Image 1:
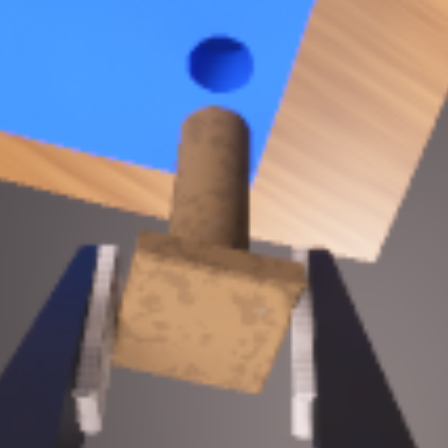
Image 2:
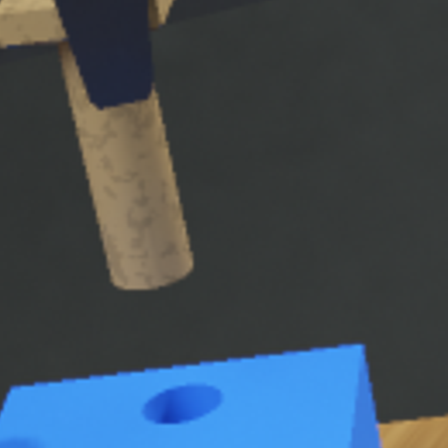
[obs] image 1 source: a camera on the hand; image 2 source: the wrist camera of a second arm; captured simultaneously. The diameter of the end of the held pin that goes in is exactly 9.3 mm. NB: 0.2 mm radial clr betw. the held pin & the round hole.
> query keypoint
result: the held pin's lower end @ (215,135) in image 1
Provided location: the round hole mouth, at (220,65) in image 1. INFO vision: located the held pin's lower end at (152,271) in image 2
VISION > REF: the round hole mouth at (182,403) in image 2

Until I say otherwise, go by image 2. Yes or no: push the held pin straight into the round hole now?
Yes. It's lined up and straight, so guide it straight in.
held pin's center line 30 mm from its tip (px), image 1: (204,293)
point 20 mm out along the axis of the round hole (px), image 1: (214,146)
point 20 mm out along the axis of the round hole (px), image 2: (148,251)
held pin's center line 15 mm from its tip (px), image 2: (125,151)
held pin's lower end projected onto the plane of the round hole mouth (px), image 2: (182,403)
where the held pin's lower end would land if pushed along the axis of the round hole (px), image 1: (220,64)
